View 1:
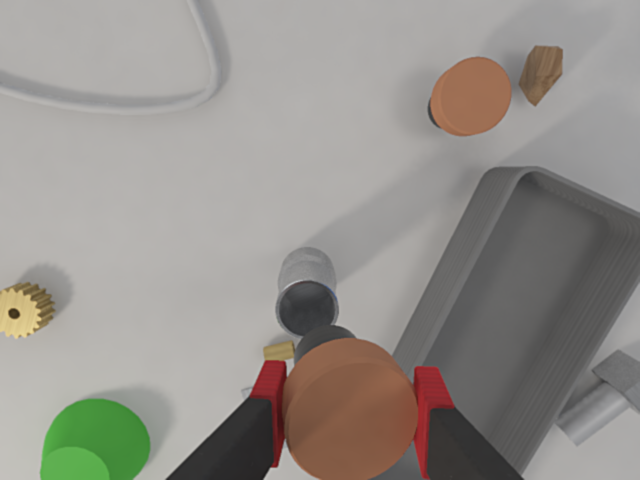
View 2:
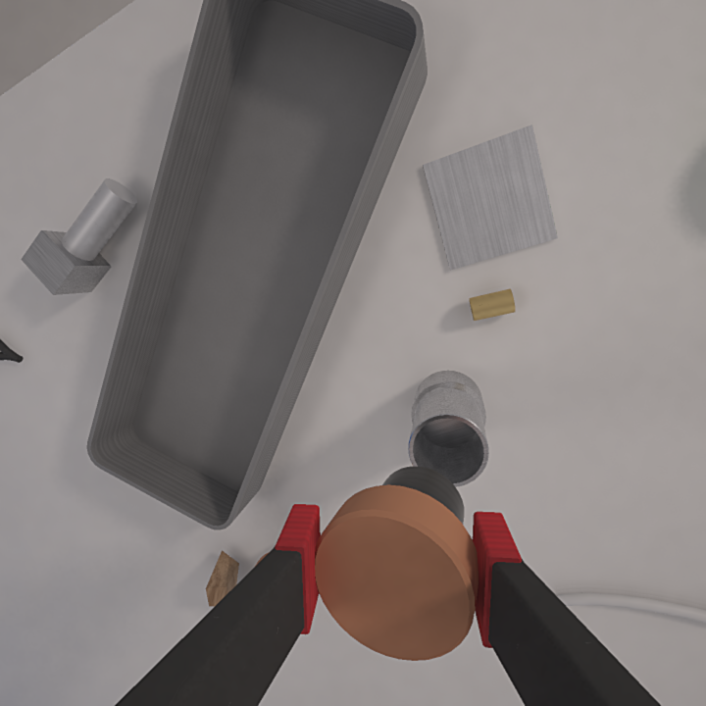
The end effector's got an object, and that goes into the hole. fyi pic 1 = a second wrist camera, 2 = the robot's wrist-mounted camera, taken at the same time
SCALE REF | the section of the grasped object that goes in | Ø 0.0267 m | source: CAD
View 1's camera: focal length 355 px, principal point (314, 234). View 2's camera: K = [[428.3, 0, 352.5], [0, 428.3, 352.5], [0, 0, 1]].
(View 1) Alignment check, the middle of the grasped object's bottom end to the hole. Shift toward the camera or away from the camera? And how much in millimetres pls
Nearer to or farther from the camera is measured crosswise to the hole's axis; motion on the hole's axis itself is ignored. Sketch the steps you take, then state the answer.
View 1: leading end at (328, 357), hole at (307, 310)
View 2: leading end at (421, 505), hole at (447, 451)
Let g be the gap along the axis, d the offset away from view 1's camera, and s the offset to the right in view 1
s ≈ 7.6 mm
In view 1 it looks 16.7 mm out along the axis: 0.38 g + 0.92 d - 0.05 s = 16.7
In view 2 it looks 16.1 mm out along the axis: 0.41 g - 0.91 d + 0.01 s = 16.1
Solving: g = 41.9 mm, d = 1.3 mm
Answer: toward, 1.3 mm
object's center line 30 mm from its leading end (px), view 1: (349, 411)
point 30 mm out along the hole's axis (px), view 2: (447, 490)
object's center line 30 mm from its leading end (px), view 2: (393, 573)
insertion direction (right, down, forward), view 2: [0.21, -0.20, 0.96]
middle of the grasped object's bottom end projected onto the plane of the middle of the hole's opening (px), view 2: (427, 447)
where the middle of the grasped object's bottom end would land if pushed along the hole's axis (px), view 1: (323, 311)
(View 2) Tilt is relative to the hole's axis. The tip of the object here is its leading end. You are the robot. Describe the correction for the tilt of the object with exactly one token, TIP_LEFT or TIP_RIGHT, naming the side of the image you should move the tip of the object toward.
TIP_LEFT
